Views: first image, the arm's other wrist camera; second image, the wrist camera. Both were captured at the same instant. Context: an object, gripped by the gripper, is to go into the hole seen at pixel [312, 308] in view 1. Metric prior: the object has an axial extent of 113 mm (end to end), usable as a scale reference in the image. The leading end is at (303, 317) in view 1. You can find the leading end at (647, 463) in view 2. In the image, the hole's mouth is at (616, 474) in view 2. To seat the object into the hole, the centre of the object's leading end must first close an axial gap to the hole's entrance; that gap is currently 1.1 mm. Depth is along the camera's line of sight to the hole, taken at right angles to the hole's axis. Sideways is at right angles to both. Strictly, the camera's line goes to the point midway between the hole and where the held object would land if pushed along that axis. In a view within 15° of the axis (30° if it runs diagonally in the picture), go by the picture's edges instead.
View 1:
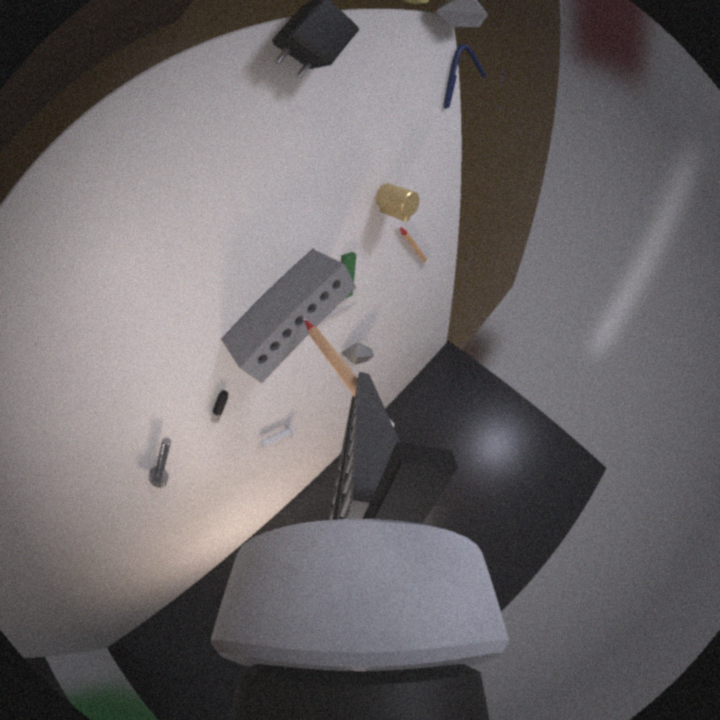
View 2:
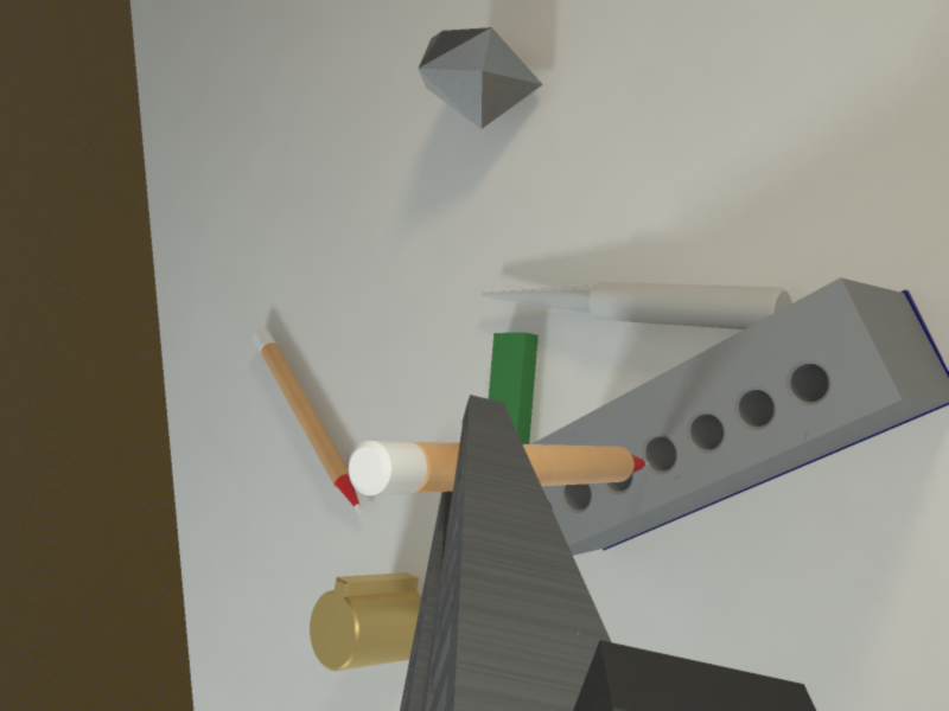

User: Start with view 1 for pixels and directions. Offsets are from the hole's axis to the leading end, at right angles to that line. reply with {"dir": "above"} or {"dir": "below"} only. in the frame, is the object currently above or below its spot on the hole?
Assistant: {"dir": "below"}
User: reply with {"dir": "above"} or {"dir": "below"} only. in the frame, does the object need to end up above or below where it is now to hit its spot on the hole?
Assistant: {"dir": "above"}
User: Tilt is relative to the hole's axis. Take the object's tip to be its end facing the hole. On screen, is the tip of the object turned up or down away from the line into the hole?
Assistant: up
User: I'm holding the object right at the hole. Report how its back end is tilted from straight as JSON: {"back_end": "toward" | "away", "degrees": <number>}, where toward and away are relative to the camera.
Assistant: {"back_end": "toward", "degrees": 2}
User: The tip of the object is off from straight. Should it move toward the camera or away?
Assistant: toward
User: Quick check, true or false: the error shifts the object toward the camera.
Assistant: True
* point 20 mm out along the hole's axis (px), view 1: (327, 319)
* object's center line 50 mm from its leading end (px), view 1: (333, 357)
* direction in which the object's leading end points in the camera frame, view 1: [-0.54, -0.64, 0.55]
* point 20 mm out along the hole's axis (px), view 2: (572, 480)
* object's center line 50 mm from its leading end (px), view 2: (556, 465)
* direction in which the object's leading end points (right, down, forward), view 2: [0.54, 0.09, 0.84]
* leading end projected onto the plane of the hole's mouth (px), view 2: (649, 463)
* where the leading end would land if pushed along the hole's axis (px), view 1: (302, 317)
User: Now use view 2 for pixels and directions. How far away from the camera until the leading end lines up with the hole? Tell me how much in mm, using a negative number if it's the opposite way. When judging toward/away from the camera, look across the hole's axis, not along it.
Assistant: +10.5
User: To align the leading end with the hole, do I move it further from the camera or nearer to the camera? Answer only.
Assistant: further
